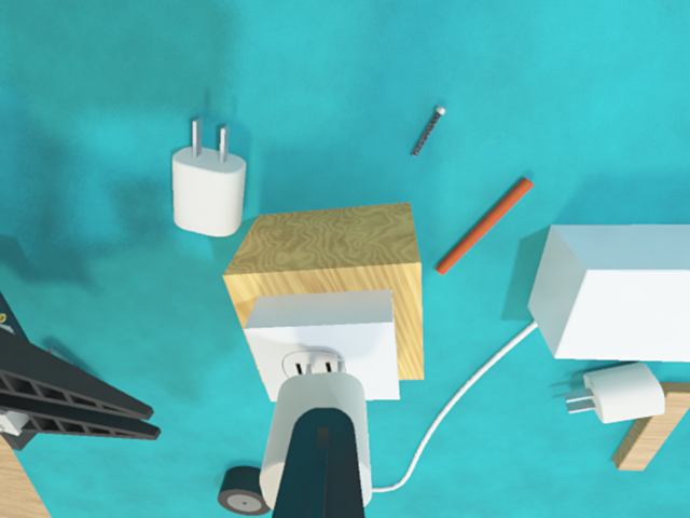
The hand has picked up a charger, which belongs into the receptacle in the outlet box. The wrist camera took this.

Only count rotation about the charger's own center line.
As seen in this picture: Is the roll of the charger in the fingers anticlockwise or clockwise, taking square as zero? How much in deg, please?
5 deg anticlockwise
